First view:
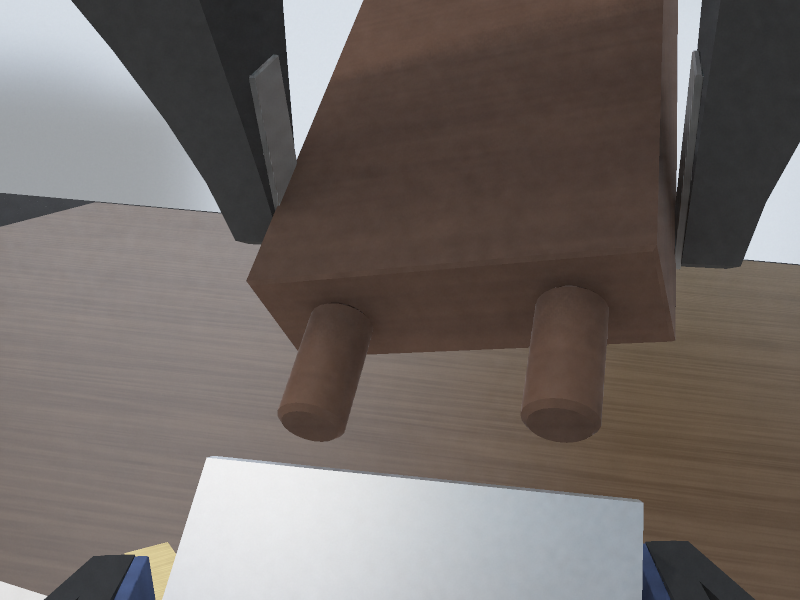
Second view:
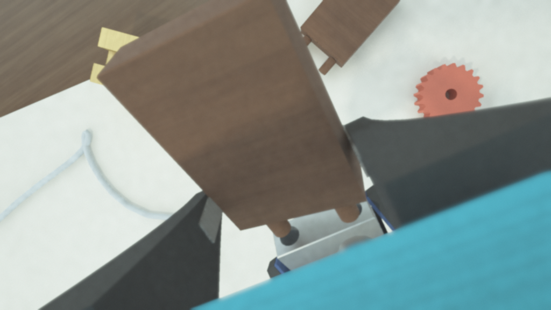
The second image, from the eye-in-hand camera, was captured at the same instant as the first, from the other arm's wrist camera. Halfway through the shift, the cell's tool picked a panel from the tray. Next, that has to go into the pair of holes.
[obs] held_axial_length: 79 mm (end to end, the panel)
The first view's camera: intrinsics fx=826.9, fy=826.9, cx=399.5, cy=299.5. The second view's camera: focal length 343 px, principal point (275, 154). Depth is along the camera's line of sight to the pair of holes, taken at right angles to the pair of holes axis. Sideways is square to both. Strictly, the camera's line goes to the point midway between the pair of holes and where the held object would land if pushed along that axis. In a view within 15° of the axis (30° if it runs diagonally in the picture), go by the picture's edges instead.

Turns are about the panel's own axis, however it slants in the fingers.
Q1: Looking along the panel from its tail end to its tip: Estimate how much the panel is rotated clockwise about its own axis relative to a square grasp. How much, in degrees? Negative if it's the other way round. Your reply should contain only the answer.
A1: 12
